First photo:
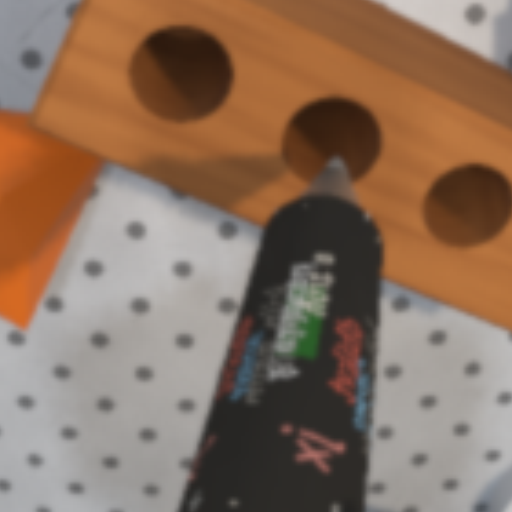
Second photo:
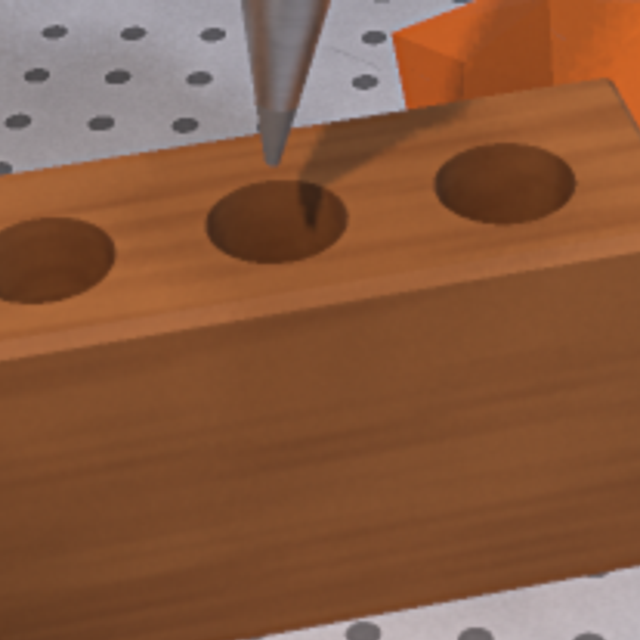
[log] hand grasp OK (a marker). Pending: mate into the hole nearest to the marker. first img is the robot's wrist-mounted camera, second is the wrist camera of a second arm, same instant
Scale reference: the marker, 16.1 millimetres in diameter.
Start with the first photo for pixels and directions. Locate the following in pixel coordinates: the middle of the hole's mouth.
(332, 143)

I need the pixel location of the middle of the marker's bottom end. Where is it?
(336, 162)

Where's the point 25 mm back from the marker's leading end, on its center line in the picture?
(324, 237)

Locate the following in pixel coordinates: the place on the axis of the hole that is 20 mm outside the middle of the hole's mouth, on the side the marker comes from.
(346, 200)

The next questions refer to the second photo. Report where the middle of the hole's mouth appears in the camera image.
(276, 220)

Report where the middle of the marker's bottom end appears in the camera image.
(272, 162)

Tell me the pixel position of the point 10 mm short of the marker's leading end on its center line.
(279, 74)

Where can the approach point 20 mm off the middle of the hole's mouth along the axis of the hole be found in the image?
(261, 53)

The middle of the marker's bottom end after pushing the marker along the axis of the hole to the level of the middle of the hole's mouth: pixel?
(277, 221)

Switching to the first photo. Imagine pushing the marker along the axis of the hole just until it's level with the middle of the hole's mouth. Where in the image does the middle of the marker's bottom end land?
(332, 142)

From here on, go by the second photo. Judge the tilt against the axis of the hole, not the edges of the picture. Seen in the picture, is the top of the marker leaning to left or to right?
right

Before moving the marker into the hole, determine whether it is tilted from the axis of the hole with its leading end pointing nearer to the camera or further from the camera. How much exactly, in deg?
nearer, 4°

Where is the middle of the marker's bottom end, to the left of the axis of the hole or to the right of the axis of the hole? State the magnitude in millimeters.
0 mm

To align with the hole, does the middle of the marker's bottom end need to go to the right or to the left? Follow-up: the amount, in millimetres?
0 mm
